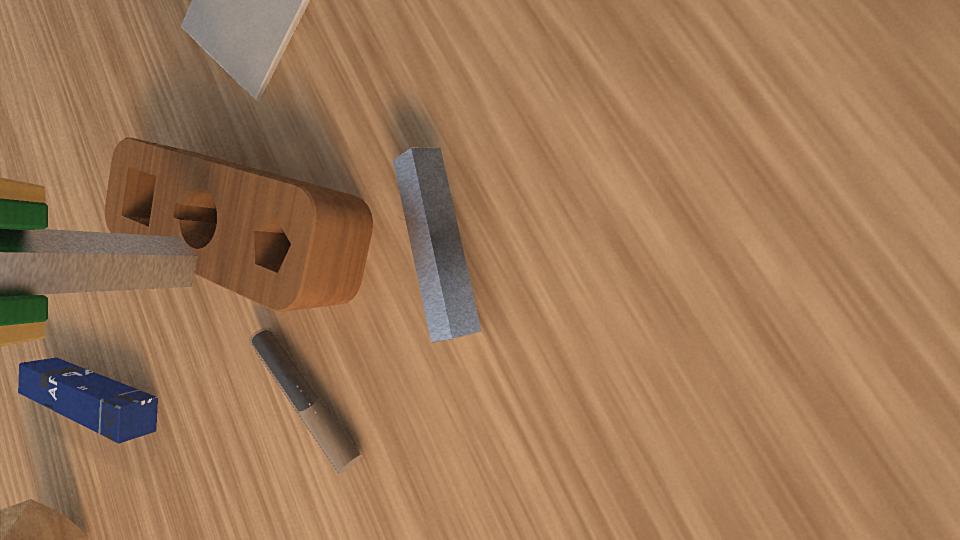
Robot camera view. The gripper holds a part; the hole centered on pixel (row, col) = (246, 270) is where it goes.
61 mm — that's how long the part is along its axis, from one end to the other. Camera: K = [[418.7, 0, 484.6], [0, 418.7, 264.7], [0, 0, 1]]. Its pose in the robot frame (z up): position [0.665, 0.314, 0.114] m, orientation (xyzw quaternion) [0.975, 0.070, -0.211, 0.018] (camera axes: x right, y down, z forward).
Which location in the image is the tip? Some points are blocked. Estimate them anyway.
(180, 264)
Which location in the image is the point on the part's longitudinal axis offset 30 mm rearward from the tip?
(55, 264)
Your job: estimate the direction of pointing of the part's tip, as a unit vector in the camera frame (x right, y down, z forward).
[0.34, 0.00, 0.94]
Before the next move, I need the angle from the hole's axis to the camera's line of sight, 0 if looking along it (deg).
52 degrees
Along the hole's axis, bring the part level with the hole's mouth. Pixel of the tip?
(234, 264)
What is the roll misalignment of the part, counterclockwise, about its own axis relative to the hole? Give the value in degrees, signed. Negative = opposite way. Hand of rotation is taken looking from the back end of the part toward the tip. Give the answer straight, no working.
15
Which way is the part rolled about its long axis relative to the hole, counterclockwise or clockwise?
Counterclockwise
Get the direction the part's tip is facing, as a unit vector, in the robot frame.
[-0.08, -0.01, -1.00]
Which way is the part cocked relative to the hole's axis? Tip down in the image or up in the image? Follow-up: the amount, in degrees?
0 degrees
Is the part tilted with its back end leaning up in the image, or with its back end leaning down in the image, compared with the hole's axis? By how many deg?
0 degrees
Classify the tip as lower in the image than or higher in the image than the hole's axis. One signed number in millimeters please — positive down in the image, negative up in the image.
6.4
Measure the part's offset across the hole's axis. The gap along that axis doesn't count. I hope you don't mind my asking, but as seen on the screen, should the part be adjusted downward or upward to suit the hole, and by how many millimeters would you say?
Upward, 6.4 mm
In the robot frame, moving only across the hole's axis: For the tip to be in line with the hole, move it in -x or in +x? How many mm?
+x, 17.3 mm
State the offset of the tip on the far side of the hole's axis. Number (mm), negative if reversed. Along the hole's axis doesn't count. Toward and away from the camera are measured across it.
18.2
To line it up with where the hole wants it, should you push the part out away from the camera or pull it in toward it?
Pull in
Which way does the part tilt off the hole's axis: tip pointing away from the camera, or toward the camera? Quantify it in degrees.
Away, 5 degrees
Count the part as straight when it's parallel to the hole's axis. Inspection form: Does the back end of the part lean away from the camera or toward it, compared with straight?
The back end leans 5° toward the camera.
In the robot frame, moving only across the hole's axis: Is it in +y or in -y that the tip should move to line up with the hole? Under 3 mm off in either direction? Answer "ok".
+y
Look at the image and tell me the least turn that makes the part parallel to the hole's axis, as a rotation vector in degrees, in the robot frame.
[1, -5, 0]
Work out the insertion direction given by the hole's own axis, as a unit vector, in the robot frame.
[0.00, 0.00, -1.00]
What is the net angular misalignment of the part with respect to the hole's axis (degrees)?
5 degrees
